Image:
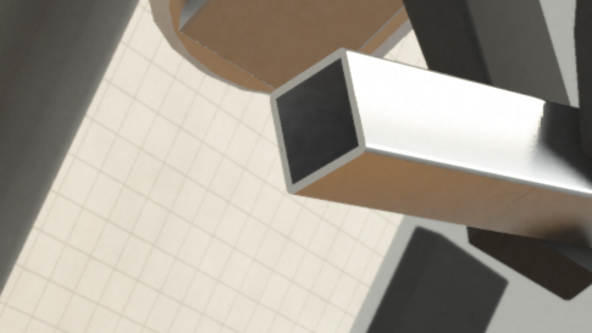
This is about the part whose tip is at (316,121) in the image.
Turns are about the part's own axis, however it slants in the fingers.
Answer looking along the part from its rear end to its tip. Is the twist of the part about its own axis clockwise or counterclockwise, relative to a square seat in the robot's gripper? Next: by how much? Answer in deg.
11 degrees counterclockwise

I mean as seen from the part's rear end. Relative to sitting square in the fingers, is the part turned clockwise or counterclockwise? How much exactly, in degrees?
11 degrees counterclockwise

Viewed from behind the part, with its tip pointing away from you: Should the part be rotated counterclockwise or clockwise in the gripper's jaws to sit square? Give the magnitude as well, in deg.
11 degrees clockwise

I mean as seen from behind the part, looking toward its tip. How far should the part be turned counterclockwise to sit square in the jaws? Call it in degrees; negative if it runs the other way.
-11
